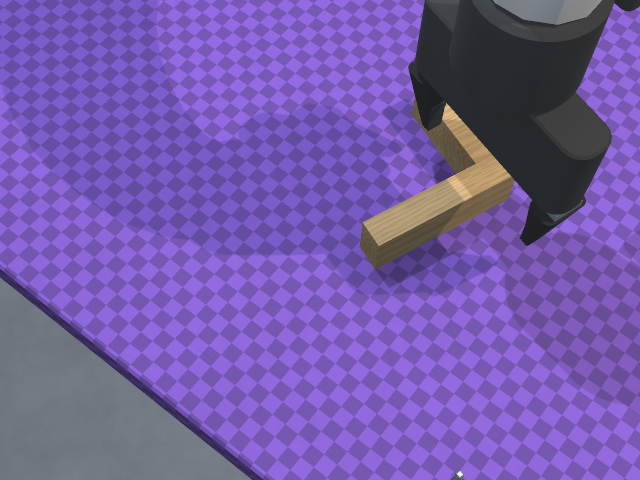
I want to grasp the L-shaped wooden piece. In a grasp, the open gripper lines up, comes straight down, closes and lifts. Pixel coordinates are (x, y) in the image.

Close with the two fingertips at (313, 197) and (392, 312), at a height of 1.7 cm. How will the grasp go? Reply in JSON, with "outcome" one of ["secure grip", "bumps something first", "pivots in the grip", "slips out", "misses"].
{"outcome": "misses"}
